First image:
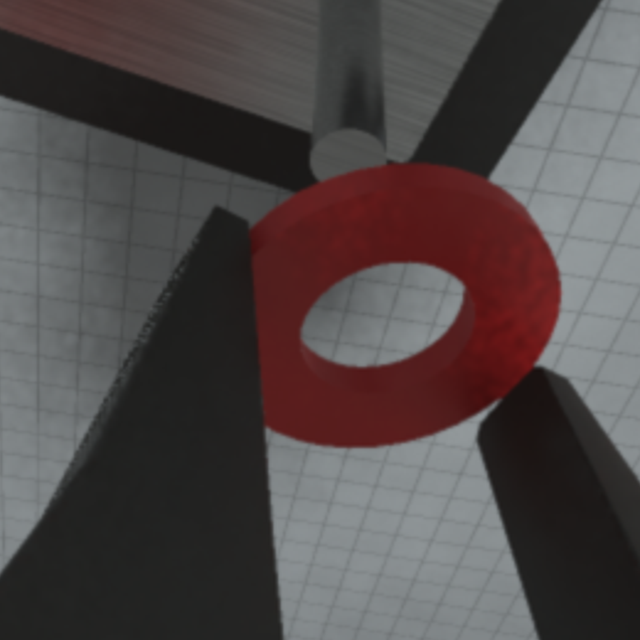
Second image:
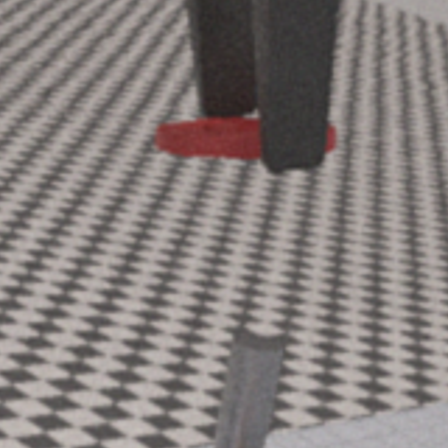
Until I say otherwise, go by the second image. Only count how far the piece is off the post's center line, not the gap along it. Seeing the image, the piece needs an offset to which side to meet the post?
The right
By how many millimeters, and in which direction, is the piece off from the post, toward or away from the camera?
8.0 mm toward the camera
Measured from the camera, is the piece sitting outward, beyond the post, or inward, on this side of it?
Inward
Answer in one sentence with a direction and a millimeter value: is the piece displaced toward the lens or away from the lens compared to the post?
It is displaced 8.0 mm toward the lens.
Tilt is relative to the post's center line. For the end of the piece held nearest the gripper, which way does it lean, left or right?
left
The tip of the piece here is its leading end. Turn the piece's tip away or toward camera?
away
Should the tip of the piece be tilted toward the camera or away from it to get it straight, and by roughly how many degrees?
Away from the camera, 6°
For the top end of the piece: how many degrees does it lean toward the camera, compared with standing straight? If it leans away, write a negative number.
-6°
